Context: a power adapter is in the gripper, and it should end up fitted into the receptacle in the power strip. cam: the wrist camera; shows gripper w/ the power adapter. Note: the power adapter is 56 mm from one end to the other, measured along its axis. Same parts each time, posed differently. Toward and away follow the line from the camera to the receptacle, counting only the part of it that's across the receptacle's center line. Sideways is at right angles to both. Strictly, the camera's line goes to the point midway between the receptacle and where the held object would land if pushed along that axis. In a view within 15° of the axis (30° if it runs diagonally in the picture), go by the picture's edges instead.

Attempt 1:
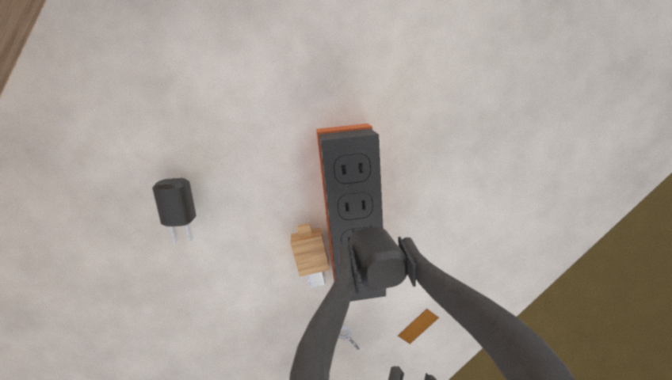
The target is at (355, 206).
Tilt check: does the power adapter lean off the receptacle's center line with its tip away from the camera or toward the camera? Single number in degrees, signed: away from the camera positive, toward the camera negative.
0
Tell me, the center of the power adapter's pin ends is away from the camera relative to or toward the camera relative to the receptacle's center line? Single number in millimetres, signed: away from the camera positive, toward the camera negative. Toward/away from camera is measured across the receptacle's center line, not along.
9.7
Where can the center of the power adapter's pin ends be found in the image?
(361, 230)

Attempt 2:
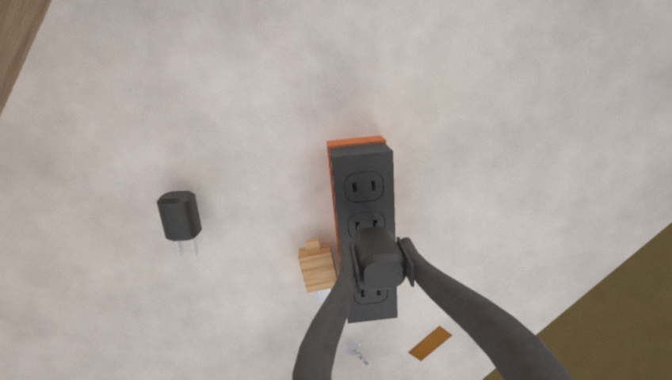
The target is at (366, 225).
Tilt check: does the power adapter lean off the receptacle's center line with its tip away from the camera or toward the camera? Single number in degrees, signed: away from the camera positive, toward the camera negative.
0
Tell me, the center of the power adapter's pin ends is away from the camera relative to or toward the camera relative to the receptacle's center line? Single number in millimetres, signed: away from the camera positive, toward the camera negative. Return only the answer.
0.0
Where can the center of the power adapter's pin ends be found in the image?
(367, 228)

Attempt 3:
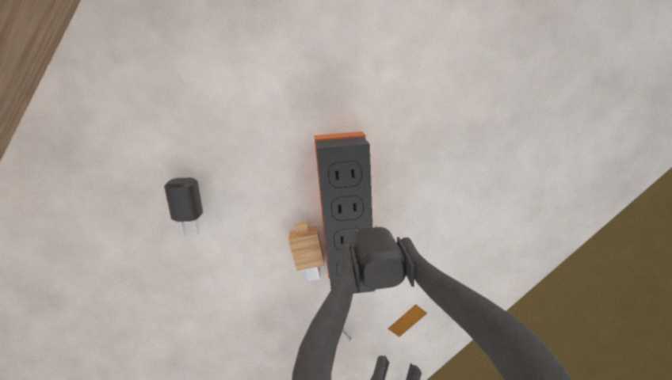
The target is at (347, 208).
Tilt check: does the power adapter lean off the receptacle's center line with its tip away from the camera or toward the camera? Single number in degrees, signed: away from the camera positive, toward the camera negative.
3
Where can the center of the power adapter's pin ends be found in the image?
(367, 230)

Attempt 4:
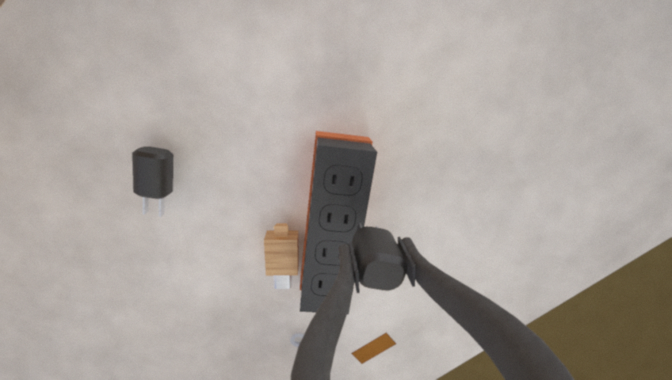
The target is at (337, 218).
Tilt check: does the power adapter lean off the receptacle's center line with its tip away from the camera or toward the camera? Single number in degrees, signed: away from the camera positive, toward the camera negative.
0
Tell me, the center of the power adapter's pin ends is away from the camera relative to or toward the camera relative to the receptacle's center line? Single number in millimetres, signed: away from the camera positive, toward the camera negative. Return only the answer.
7.2
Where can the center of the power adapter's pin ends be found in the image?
(367, 228)
